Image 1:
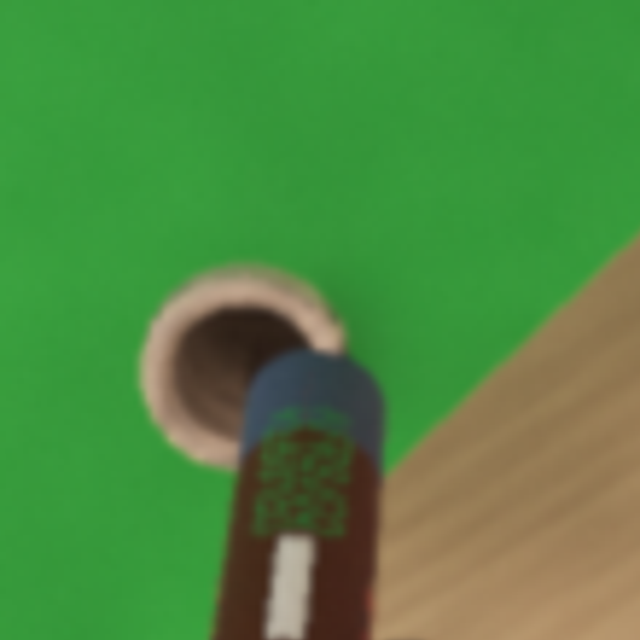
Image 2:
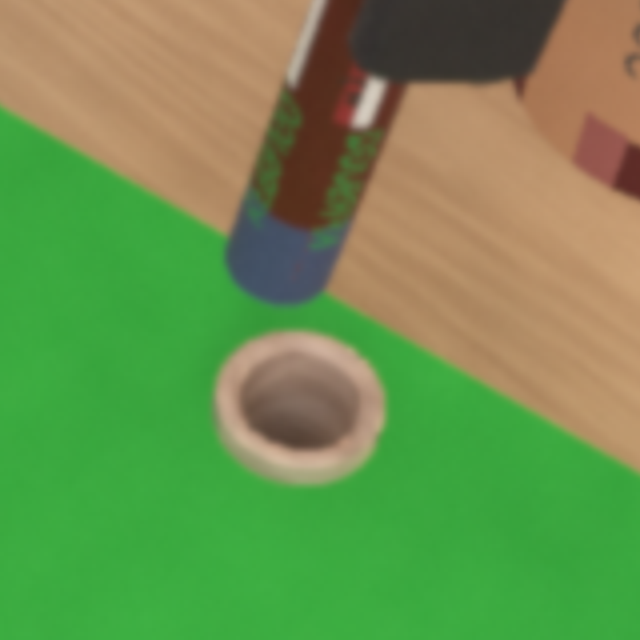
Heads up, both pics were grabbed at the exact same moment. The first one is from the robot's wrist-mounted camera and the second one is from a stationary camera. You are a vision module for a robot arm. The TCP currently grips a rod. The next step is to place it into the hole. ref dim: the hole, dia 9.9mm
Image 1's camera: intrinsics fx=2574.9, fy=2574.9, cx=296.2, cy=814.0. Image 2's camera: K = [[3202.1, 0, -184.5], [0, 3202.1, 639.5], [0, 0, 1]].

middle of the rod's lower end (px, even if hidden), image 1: (317, 404)
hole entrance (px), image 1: (245, 379)
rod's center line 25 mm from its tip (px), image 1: (293, 626)
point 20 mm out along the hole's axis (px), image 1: (225, 512)
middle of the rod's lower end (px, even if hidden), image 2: (274, 270)
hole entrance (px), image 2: (301, 396)
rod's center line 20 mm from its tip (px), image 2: (337, 105)
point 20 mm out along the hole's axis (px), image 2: (341, 241)
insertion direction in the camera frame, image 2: [-0.02, 0.52, 0.85]
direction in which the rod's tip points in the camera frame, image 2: [-0.11, 0.51, 0.85]
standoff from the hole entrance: 10.2 mm
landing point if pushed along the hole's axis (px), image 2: (256, 347)
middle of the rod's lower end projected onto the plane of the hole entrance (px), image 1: (323, 340)
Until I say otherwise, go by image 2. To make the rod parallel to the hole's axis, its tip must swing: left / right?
right
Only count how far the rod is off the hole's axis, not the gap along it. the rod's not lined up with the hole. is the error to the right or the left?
to the left
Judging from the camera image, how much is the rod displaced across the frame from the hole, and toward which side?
4.4 mm toward the left
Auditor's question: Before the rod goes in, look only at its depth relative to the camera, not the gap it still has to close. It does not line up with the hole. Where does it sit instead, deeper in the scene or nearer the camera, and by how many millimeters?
Deeper in the scene, 3.8 mm
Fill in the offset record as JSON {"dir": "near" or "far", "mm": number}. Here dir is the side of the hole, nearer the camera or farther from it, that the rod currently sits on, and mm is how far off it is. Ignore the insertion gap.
{"dir": "far", "mm": 3.8}
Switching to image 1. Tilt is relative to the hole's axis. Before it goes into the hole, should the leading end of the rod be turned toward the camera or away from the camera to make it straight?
away
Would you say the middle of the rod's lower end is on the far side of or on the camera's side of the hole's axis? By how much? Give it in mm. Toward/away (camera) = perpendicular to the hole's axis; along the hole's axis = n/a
camera's side, 3.3 mm
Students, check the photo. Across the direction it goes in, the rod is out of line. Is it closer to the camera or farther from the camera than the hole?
Closer
